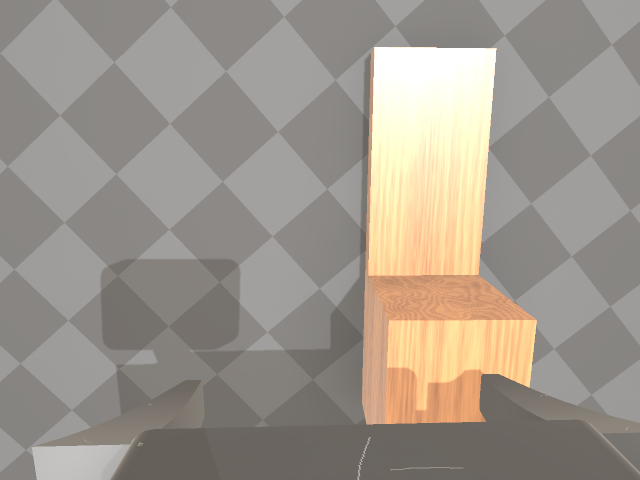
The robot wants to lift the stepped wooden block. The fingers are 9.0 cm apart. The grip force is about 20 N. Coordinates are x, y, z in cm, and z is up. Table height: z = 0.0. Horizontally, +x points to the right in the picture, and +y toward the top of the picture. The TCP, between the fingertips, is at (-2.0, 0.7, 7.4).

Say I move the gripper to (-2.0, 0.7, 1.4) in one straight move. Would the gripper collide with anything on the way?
Yes
